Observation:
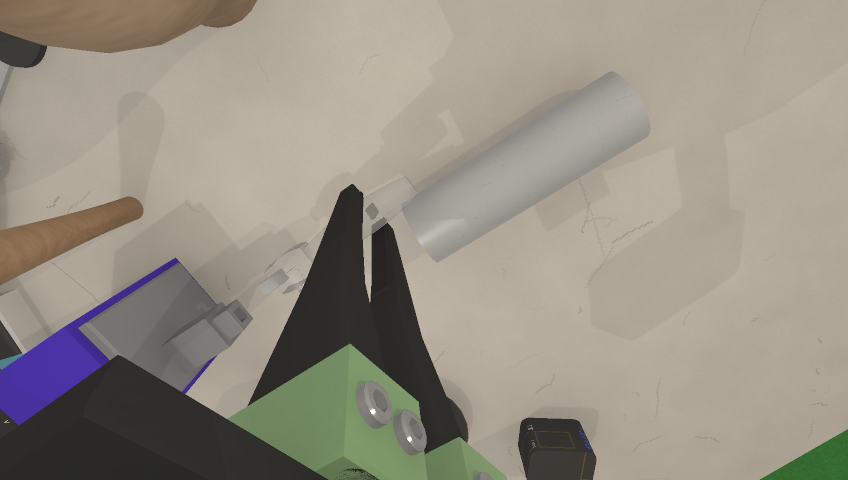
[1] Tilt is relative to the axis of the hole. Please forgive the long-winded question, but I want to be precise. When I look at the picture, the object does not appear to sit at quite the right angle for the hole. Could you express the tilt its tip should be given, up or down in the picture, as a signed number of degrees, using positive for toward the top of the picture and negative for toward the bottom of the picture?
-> +2°
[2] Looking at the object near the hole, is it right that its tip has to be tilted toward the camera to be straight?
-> No
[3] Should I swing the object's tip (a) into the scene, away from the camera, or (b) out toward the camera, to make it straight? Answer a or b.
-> a
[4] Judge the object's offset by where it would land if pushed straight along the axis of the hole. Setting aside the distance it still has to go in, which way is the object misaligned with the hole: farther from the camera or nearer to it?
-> Nearer
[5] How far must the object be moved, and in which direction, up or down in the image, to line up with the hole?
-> 3.4 mm down
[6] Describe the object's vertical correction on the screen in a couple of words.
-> Move it down
